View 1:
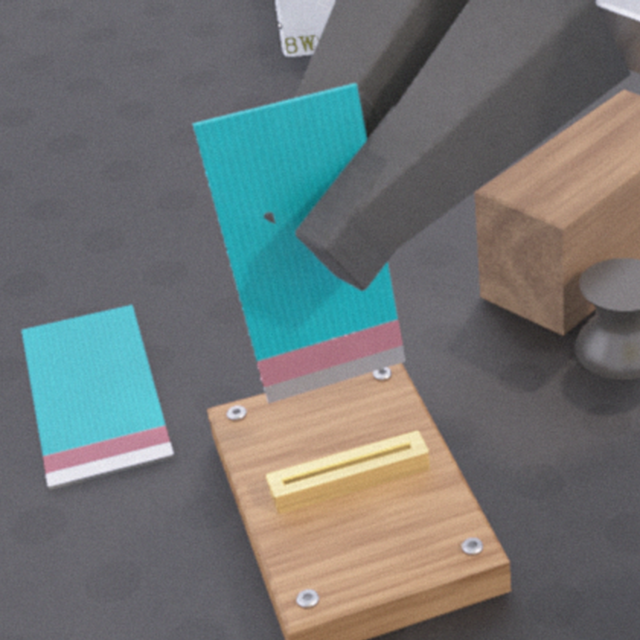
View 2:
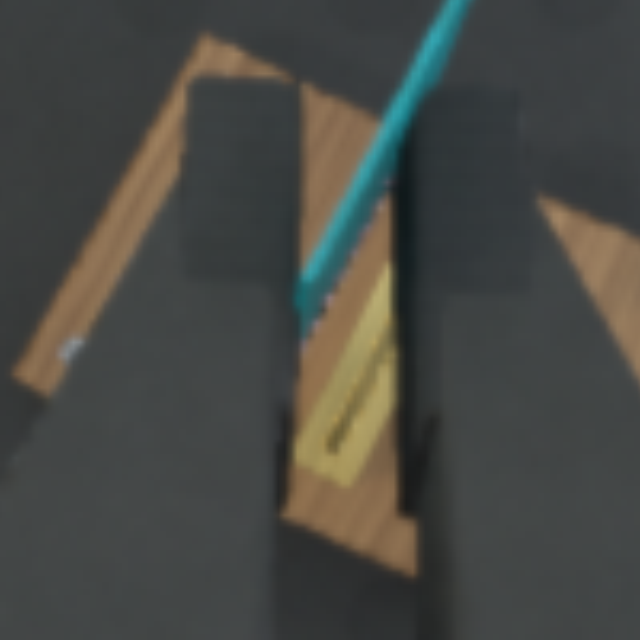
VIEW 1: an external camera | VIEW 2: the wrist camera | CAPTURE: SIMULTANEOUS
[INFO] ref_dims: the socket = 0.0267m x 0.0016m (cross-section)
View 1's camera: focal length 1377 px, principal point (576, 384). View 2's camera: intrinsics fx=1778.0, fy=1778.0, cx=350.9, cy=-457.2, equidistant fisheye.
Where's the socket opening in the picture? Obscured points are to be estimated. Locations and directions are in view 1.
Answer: (348, 463)
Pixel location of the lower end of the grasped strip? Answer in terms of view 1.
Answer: (337, 380)
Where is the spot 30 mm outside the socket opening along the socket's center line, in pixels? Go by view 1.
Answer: (331, 347)
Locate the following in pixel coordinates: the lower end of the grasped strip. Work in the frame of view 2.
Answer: (343, 264)
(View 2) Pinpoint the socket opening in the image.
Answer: (388, 337)
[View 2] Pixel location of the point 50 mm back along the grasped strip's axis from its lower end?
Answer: (396, 121)
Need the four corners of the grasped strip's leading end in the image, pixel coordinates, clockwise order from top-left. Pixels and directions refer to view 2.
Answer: (403, 136), (414, 142), (280, 394), (268, 388)
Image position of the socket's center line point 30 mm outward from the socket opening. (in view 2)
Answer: (411, 307)
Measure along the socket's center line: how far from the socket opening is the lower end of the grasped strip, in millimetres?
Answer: 27.8 mm
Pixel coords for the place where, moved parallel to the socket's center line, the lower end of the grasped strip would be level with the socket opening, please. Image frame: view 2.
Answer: (332, 298)
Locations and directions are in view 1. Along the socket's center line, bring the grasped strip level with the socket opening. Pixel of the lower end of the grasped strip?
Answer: (352, 487)
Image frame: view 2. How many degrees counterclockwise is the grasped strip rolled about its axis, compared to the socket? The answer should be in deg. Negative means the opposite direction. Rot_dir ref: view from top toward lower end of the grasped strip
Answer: -1
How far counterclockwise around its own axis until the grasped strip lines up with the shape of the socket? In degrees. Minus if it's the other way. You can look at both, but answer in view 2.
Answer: 1
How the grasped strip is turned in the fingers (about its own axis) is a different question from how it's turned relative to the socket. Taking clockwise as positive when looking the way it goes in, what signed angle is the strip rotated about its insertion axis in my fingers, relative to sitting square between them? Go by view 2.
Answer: 25°
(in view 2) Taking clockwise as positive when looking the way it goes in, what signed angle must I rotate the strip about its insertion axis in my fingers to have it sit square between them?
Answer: -25°
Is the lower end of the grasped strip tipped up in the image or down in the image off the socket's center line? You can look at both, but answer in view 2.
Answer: Down
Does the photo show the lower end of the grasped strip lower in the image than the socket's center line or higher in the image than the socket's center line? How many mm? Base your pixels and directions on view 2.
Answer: Higher, 4.2 mm
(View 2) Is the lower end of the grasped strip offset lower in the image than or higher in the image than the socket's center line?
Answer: Higher
